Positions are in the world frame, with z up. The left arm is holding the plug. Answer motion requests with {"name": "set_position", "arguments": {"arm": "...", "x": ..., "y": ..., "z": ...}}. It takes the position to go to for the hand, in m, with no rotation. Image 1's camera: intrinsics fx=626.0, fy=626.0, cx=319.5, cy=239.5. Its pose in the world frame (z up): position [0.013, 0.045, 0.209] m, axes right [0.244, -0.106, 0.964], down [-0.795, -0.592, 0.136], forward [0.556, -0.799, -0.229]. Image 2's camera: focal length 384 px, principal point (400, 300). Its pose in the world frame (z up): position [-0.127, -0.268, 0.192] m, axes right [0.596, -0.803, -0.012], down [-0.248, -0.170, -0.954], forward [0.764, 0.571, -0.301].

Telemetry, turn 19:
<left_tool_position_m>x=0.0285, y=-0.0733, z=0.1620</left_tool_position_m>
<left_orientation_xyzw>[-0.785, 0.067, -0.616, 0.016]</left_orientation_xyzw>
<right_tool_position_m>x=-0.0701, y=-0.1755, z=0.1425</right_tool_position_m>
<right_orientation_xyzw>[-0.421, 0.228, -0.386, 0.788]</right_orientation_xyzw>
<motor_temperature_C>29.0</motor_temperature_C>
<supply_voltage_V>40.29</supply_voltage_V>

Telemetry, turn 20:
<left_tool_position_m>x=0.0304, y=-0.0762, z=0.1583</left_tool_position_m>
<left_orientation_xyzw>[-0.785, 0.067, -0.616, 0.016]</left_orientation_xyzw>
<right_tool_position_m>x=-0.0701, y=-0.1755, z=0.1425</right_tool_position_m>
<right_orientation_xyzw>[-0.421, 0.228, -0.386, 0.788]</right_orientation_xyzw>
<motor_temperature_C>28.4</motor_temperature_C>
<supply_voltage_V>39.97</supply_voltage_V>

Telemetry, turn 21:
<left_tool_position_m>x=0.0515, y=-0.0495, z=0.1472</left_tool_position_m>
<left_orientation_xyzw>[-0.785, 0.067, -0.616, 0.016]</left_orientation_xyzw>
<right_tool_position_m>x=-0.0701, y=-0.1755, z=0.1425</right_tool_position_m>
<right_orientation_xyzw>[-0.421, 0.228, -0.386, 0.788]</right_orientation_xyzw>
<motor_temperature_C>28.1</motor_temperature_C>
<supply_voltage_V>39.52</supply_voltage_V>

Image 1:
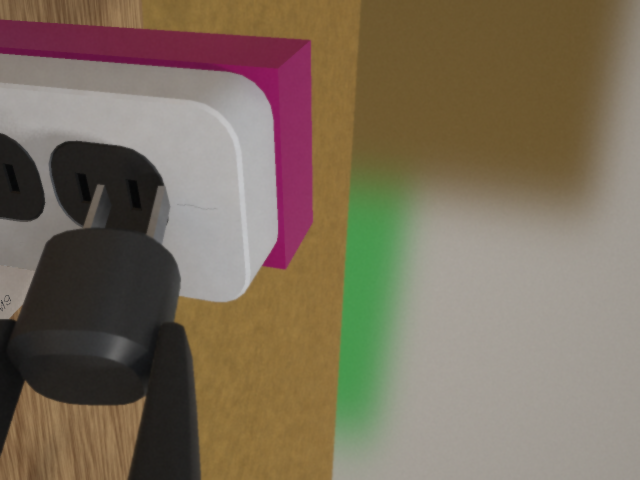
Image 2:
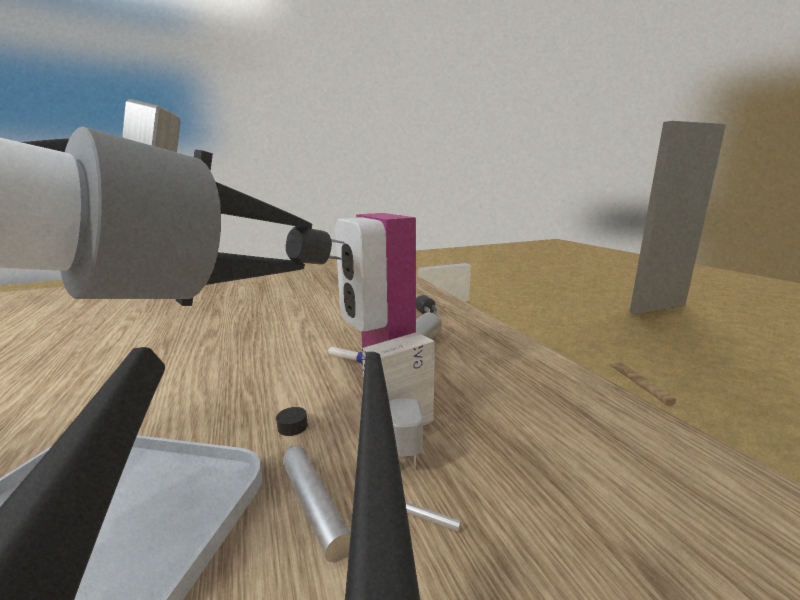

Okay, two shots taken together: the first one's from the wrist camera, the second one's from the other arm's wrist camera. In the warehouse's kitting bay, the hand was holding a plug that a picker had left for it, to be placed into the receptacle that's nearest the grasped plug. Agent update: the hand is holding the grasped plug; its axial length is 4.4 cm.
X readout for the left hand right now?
0.0515
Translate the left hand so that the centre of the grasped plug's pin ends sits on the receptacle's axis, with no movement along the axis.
{"name": "set_position", "arguments": {"arm": "left", "x": 0.0505, "y": -0.0520, "z": 0.1377}}
